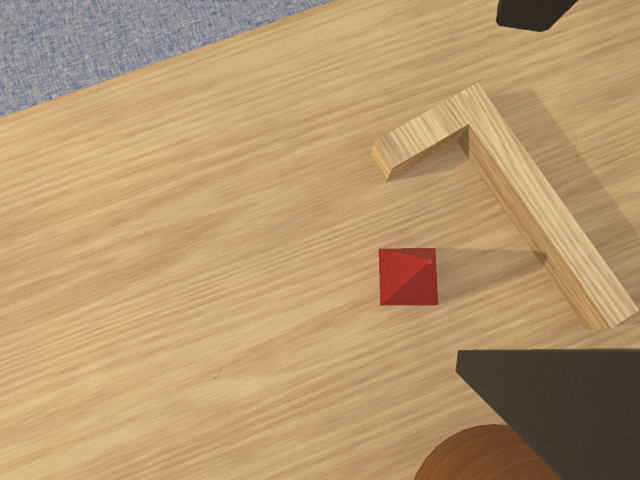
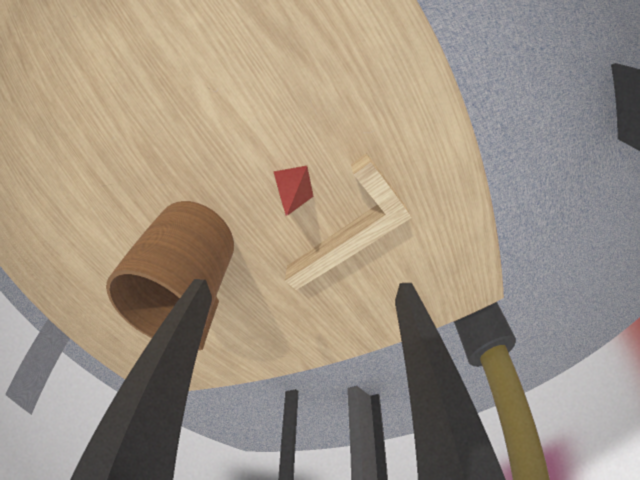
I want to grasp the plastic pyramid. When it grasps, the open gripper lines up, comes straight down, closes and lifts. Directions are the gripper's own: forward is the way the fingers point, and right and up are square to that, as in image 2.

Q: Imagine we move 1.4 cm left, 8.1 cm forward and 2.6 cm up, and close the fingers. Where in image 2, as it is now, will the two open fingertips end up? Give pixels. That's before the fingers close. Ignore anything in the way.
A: (221, 178) and (356, 177)

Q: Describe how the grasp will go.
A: The fingers miss it, and close on air.

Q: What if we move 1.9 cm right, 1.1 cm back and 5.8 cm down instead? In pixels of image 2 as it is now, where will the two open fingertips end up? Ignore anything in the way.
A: (259, 366) and (409, 365)

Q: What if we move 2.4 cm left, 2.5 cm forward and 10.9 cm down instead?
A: (227, 353) and (337, 359)
